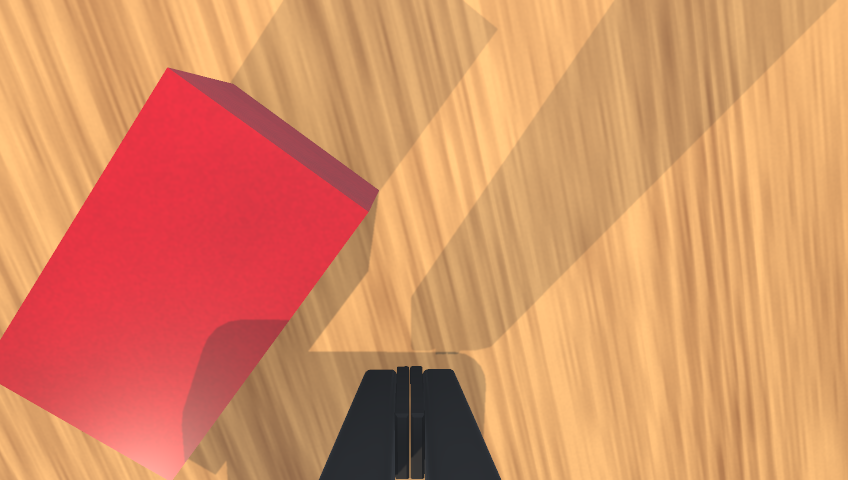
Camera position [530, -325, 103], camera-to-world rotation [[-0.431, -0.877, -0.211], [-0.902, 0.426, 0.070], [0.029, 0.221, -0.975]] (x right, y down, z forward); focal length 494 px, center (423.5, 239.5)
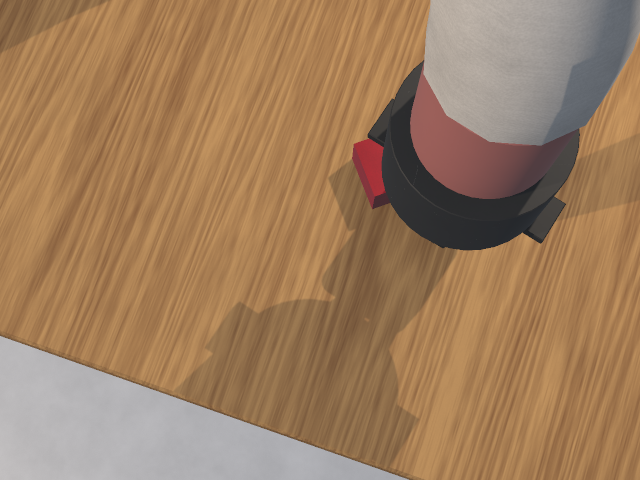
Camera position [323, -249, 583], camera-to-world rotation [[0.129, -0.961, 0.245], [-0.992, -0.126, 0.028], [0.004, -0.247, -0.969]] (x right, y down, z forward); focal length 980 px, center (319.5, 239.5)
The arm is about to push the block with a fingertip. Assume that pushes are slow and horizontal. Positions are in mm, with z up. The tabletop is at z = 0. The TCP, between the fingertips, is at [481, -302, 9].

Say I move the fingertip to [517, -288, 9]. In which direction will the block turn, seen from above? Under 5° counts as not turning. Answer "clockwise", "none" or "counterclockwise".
counterclockwise

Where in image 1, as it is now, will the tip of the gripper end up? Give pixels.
[269, 273]

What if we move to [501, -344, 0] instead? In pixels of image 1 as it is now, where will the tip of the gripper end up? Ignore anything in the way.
[551, 213]

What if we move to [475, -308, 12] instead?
[452, 411]

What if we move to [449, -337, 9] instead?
[621, 448]
